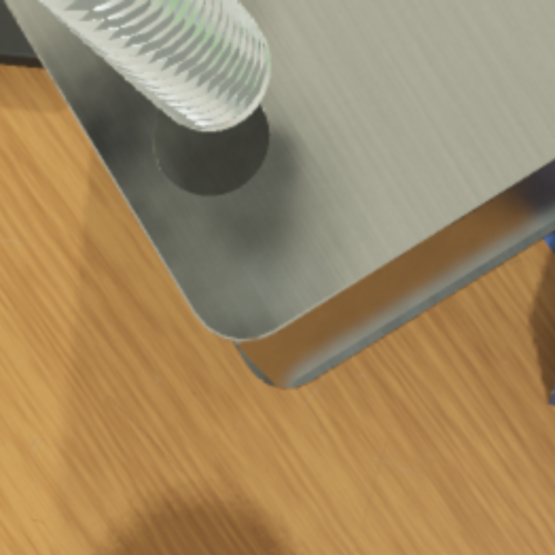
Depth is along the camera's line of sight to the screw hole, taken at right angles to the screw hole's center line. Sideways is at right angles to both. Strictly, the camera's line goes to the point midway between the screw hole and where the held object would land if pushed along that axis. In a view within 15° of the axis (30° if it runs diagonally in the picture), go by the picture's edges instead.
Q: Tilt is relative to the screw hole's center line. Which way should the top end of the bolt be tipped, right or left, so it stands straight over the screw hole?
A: It should be tipped right.
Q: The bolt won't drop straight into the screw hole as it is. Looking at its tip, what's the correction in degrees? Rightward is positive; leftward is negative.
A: -8°
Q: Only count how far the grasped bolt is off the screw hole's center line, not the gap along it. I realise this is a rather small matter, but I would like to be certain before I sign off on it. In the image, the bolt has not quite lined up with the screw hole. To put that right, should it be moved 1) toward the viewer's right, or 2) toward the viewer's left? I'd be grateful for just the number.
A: 2
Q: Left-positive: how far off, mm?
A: -5 mm
